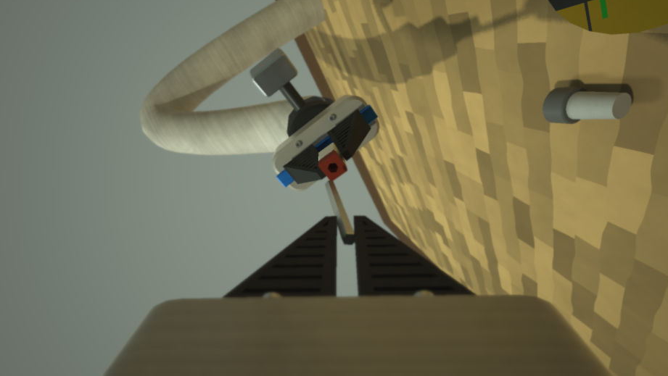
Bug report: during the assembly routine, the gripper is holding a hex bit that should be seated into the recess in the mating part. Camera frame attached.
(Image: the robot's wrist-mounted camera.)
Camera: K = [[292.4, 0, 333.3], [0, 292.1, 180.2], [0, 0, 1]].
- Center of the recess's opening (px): [333, 167]
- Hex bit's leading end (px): [329, 184]
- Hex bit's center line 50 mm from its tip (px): [343, 223]
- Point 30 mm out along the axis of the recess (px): [335, 187]
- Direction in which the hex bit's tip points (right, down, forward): [-0.13, -0.31, 0.94]
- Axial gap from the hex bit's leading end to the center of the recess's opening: 9.8 mm
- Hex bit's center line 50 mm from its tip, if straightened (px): [333, 230]
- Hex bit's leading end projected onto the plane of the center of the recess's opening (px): [329, 178]
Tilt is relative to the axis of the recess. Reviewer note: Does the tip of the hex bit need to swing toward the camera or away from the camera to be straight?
The tip needs to swing 3° toward the camera.
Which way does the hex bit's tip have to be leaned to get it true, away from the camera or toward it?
Toward
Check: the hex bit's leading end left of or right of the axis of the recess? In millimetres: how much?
Left, 2.8 mm
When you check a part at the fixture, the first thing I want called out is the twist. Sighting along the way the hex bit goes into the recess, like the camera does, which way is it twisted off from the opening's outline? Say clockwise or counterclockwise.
clockwise
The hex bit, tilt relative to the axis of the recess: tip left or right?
Left
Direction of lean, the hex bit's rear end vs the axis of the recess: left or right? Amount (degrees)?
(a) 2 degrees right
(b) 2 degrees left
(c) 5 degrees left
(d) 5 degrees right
d
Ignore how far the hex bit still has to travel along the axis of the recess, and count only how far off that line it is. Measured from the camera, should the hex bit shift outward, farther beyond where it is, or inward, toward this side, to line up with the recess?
Inward
